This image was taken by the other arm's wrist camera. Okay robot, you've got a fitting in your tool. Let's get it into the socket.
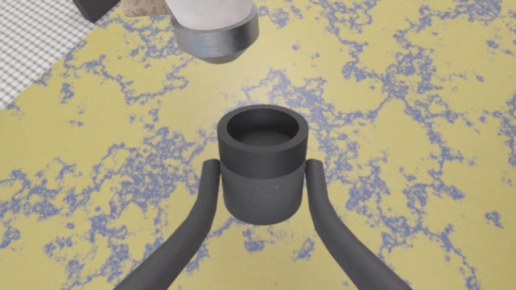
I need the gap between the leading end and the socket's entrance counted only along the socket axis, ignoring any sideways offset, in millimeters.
26 mm

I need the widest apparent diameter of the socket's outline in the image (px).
73 px

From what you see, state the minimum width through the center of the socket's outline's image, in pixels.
38 px

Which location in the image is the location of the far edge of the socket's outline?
(260, 108)

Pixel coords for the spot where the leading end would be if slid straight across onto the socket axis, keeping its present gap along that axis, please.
(262, 54)

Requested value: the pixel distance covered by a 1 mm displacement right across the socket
2.8

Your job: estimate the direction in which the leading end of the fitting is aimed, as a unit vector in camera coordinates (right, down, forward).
[0.08, 0.70, 0.71]

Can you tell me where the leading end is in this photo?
(221, 53)

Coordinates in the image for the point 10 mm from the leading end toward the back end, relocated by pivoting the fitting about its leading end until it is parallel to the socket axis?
(219, 20)

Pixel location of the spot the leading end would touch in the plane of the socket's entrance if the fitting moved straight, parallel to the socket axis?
(226, 123)

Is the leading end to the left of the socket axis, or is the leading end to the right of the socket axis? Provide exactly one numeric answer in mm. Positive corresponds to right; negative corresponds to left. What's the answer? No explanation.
-13

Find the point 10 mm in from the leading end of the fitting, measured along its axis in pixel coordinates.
(215, 22)

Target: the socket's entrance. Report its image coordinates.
(262, 125)

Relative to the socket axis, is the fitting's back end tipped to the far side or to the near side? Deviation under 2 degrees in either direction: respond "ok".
near side

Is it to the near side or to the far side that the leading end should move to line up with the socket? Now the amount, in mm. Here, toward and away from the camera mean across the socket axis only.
near side, 3 mm

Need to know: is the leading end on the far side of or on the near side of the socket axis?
far side

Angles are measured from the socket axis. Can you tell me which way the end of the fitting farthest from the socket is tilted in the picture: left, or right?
Left
